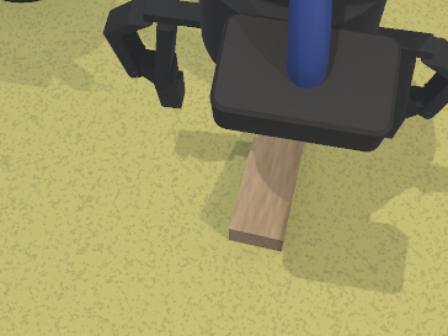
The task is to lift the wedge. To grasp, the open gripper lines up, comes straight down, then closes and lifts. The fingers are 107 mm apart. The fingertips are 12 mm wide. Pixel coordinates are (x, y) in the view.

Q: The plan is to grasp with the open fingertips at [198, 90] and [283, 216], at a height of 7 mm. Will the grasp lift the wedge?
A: No
